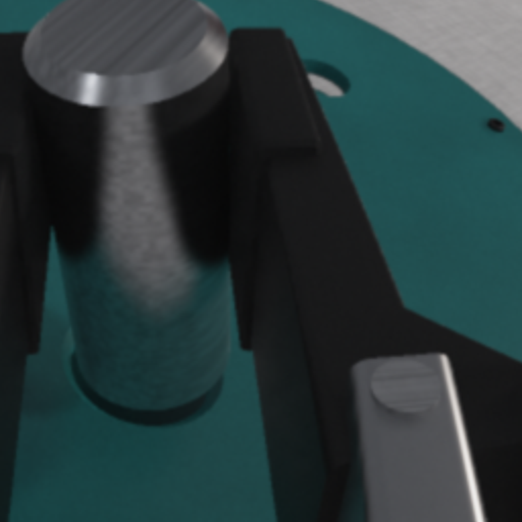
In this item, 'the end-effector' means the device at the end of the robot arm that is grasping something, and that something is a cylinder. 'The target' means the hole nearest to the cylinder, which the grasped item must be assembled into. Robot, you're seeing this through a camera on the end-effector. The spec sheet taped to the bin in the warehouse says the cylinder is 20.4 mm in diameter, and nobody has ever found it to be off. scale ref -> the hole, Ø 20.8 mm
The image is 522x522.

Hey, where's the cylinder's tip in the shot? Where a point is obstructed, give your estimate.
(154, 355)

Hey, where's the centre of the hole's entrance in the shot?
(143, 362)

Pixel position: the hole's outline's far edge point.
(160, 314)

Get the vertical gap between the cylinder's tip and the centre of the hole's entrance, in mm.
7.9 mm

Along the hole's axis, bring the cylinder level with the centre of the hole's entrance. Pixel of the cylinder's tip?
(141, 390)

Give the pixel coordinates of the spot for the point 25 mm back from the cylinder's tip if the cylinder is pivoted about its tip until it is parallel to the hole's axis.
(201, 220)

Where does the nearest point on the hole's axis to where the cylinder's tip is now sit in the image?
(156, 326)

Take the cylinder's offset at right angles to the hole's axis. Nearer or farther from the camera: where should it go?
farther

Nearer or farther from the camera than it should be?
nearer

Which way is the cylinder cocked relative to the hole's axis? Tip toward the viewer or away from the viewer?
Away

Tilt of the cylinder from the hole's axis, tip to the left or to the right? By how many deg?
Right, 15°

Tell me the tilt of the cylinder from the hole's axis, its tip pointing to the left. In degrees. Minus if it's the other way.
-15

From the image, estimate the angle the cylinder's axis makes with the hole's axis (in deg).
17°
